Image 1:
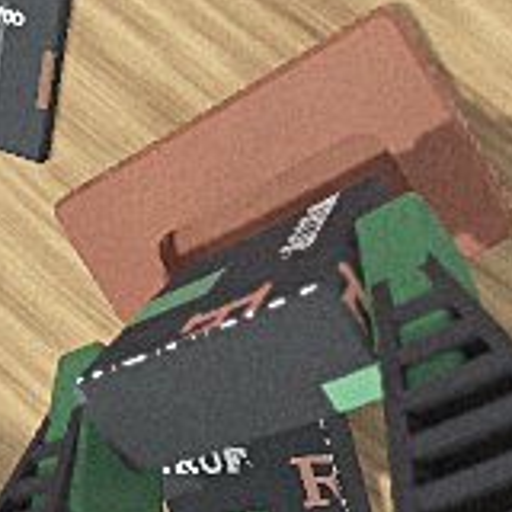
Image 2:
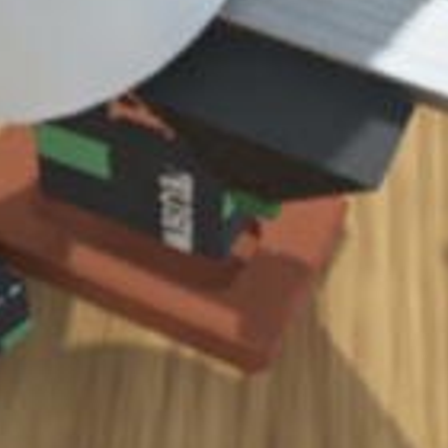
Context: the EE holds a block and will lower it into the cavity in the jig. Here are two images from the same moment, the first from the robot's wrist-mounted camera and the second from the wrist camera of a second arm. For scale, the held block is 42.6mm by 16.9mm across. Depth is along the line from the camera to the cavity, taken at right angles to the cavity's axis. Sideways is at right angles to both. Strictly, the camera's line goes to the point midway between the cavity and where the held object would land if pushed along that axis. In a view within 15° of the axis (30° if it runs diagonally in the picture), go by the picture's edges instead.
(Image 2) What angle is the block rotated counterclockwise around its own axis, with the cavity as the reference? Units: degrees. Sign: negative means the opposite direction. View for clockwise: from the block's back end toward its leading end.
0
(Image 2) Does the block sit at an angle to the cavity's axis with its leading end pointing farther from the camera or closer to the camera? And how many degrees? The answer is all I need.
Closer, 1°
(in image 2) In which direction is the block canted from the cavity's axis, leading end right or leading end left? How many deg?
Right, 3°
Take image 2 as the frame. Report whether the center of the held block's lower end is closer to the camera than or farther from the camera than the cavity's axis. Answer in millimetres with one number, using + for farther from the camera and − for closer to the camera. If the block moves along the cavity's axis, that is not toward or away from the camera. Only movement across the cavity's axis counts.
-3.3
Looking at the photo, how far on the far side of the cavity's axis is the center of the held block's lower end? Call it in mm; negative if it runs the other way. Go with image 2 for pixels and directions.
-3.3
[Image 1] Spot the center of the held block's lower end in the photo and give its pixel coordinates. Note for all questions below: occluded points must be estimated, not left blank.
(294, 267)
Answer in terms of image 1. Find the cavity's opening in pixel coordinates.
(287, 240)
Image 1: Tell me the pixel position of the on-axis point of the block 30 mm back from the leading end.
(240, 358)
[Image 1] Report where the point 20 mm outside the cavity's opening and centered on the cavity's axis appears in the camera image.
(261, 286)
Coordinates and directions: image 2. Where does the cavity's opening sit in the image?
(144, 216)
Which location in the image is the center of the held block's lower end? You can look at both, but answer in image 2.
(146, 202)
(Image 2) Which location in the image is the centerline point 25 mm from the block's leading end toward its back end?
(143, 113)
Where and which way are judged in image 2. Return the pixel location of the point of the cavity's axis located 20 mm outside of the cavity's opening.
(146, 152)
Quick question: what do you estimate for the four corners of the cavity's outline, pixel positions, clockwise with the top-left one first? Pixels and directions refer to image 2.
(71, 141), (270, 222), (224, 299), (17, 210)
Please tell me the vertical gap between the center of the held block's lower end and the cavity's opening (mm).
8.6 mm
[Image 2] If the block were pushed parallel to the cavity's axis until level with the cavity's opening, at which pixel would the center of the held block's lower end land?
(145, 228)
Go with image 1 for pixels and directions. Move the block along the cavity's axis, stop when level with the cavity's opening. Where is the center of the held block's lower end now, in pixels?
(303, 249)
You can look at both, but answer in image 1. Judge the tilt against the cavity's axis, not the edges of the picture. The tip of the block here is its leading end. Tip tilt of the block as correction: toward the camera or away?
As correction, the tip should be tilted 3° away from the camera.
